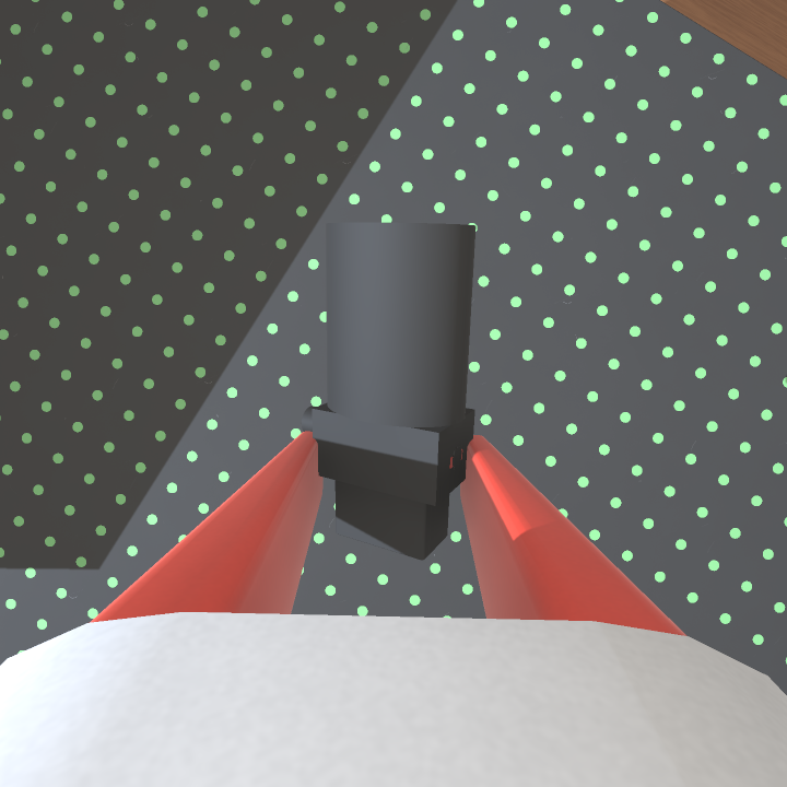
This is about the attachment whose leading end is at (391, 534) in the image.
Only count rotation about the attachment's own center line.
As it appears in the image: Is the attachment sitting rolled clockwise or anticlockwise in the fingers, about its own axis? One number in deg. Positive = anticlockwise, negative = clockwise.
-29
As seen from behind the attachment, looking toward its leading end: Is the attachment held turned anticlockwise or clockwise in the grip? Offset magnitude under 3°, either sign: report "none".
clockwise
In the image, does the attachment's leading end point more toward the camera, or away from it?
away
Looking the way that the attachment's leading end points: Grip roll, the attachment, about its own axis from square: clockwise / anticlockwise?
clockwise
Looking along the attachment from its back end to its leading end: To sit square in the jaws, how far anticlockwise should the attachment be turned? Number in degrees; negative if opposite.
29
